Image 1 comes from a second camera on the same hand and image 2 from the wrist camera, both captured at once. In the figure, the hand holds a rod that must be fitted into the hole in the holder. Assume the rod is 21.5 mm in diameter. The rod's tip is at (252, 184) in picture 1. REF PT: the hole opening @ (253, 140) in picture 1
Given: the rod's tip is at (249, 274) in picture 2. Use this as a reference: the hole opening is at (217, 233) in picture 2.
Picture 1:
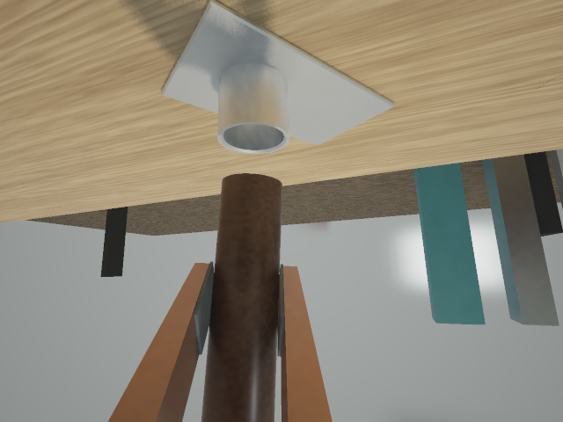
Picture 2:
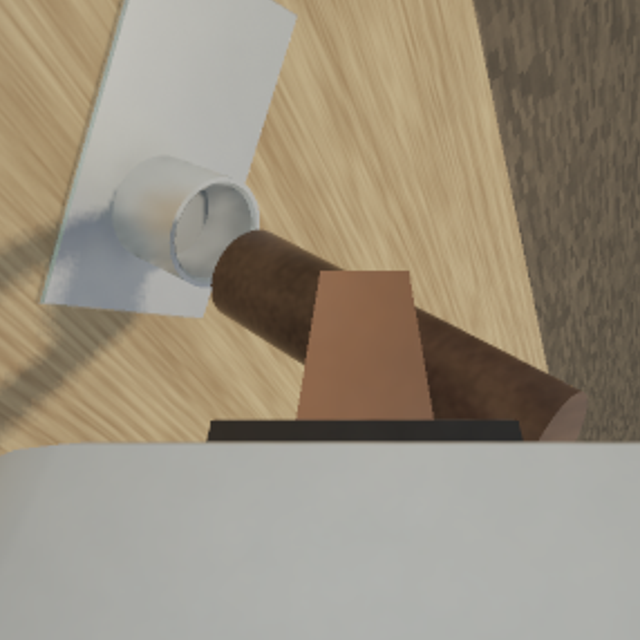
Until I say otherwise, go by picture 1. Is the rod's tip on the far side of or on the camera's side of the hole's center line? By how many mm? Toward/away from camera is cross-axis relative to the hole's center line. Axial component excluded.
camera's side, 8.2 mm
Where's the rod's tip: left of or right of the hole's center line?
left
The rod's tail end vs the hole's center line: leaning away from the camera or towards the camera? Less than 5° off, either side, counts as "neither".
neither
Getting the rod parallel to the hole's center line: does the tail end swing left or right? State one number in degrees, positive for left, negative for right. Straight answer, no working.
-4
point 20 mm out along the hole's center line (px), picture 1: (254, 188)
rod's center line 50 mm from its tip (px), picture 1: (243, 334)
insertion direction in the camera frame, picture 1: [-0.03, -0.98, 0.20]
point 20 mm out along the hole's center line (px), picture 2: (272, 257)
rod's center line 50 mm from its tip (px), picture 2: (423, 373)
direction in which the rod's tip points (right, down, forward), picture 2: [-0.74, -0.40, 0.53]
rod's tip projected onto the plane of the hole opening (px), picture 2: (191, 247)
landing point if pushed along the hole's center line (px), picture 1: (252, 130)
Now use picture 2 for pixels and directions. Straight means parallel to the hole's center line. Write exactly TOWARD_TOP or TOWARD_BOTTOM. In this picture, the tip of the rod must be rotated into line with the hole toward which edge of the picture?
TOWARD_BOTTOM
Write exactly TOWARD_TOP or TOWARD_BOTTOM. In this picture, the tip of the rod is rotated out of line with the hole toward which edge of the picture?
TOWARD_TOP
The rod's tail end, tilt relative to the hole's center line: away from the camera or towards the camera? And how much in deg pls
away, 1°
